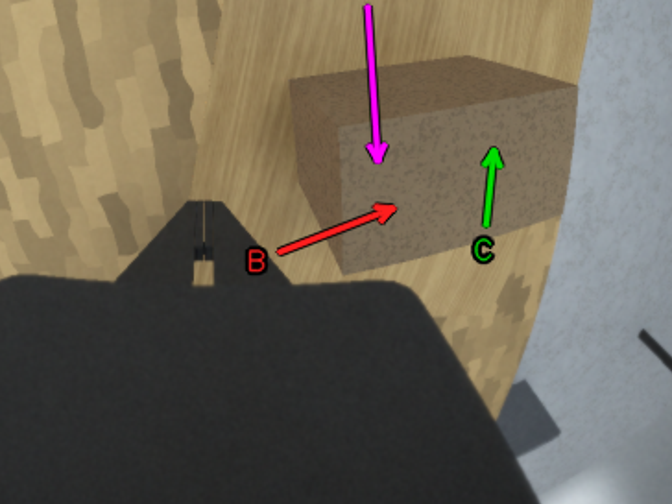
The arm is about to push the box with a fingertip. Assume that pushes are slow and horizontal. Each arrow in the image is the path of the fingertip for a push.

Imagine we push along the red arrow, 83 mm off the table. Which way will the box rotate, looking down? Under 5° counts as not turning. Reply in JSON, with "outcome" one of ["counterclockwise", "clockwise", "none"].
{"outcome": "none"}
